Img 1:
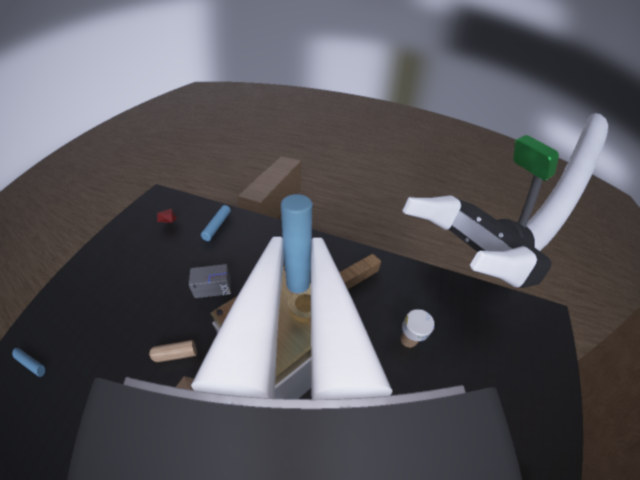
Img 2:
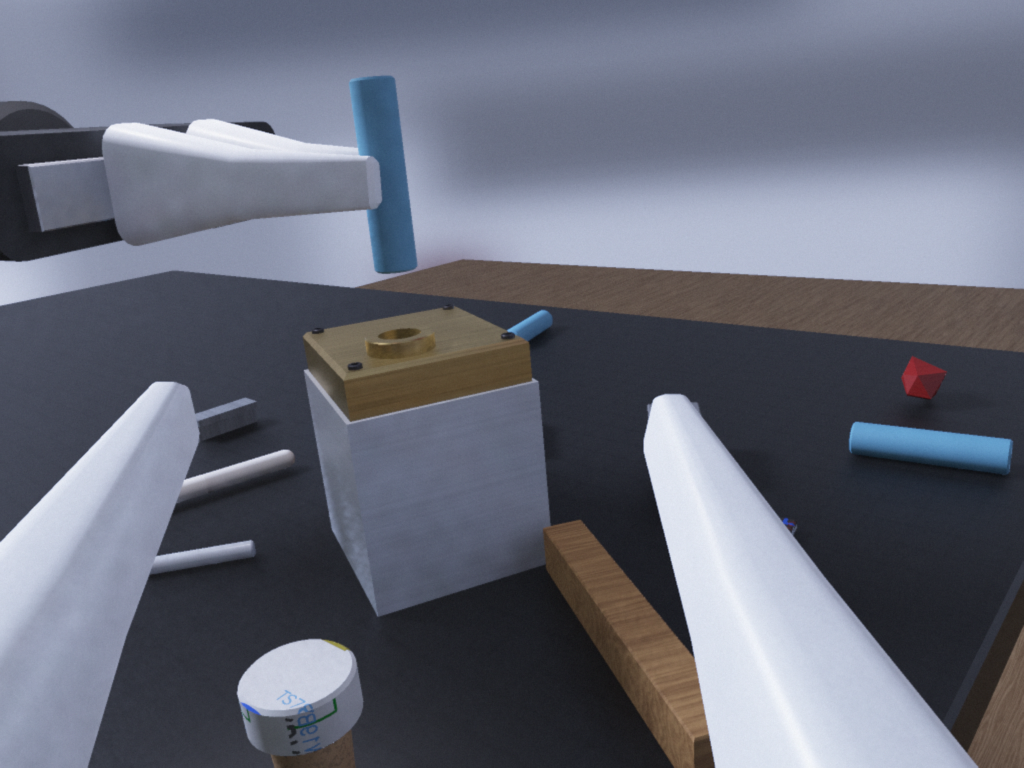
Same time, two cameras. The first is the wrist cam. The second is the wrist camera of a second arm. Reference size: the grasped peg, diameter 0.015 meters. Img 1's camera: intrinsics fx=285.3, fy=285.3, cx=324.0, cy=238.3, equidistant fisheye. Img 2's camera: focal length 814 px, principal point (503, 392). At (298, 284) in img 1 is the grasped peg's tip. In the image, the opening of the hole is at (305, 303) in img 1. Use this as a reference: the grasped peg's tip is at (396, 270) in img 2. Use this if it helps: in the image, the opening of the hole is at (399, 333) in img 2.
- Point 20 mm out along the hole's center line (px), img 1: (306, 285)
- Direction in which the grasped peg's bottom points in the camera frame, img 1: [-0.05, 0.73, 0.68]
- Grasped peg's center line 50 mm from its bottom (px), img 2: (377, 119)
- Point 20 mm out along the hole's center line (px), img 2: (391, 277)
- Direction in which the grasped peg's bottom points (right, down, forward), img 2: [0.09, 0.95, 0.30]
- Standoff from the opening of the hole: 21.4 mm
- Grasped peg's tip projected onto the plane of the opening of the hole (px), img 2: (404, 330)
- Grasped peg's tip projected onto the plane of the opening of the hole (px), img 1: (298, 303)

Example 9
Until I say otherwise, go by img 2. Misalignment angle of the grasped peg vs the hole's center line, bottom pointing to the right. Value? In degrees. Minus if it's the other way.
0

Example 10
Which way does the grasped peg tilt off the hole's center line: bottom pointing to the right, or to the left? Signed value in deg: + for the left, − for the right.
0

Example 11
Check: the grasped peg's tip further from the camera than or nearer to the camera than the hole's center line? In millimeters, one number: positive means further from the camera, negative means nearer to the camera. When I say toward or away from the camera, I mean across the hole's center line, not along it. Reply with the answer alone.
4.8

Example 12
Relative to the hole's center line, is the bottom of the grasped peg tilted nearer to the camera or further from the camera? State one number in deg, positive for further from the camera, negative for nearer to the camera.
-1

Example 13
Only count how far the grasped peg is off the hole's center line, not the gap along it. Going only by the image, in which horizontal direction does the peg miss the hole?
Rightward
